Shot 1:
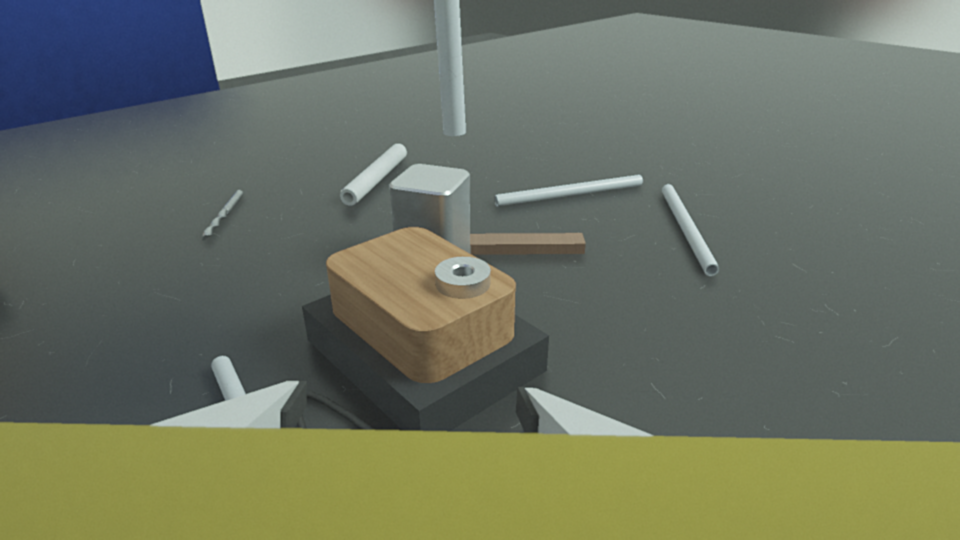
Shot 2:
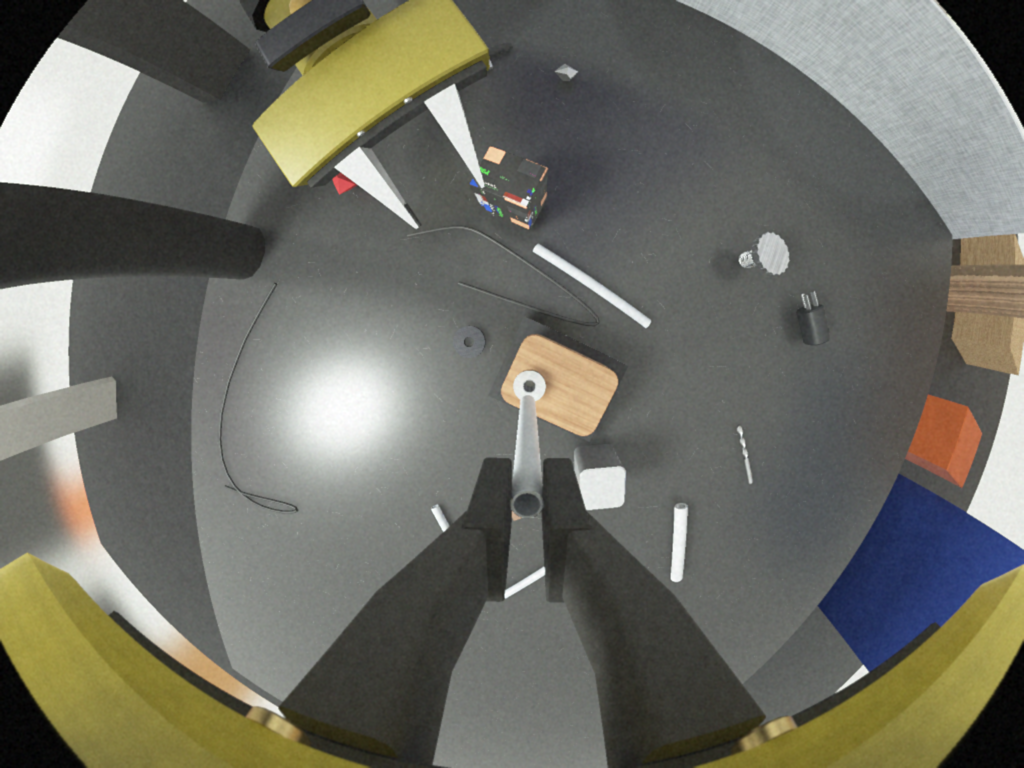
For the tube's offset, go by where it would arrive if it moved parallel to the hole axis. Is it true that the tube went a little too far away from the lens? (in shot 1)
No

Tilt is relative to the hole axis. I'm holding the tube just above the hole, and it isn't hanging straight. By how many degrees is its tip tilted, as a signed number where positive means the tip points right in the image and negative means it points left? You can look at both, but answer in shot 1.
2°

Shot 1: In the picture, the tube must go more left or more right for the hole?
More right
